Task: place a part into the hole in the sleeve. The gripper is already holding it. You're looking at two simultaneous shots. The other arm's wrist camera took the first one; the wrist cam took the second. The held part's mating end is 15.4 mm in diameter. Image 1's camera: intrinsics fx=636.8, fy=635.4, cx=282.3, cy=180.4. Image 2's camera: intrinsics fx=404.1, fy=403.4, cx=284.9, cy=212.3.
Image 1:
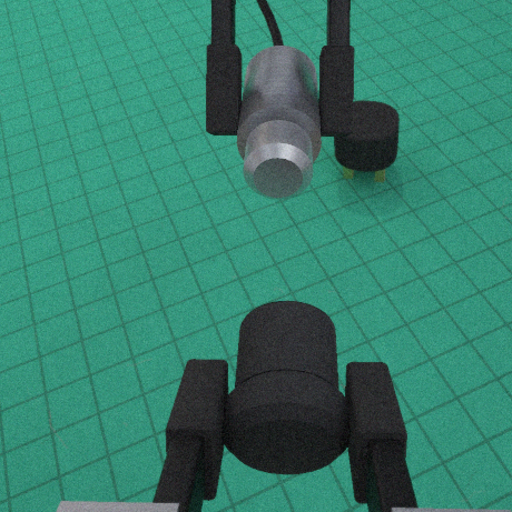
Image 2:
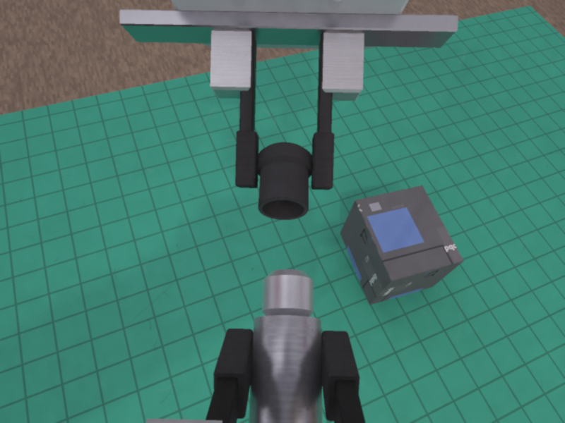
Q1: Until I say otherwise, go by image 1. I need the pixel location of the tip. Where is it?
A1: (277, 178)

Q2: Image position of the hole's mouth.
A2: (287, 331)

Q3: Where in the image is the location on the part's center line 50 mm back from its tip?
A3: (281, 72)

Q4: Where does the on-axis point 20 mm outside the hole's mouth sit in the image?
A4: (288, 257)

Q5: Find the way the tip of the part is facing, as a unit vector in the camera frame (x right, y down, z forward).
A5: [-0.01, 0.59, -0.80]

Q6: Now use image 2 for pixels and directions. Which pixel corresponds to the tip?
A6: (288, 273)

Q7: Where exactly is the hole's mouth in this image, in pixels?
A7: (283, 209)

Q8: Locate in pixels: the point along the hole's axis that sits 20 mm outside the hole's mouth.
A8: (281, 260)

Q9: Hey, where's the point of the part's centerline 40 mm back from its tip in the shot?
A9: (285, 419)

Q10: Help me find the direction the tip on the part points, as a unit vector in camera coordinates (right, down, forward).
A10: [0.02, -0.92, 0.38]

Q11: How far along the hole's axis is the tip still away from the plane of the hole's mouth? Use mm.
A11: 29 mm

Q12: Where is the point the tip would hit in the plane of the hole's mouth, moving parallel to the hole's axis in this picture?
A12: (290, 190)

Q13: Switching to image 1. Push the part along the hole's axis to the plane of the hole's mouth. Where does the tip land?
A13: (274, 279)

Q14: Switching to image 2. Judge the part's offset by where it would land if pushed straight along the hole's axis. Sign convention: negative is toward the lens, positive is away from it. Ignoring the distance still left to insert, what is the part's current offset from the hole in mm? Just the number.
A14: -15

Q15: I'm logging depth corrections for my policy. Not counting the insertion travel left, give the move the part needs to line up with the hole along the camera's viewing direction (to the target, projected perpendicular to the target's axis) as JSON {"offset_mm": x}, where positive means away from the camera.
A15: {"offset_mm": 15}

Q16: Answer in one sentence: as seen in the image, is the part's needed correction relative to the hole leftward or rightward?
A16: Its needed correction is leftward.

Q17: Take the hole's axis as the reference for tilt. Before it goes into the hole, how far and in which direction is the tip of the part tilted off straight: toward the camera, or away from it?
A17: 3° toward the camera

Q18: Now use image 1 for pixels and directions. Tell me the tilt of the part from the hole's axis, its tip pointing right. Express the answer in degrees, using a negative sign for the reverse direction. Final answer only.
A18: 0

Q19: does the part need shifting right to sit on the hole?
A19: yes
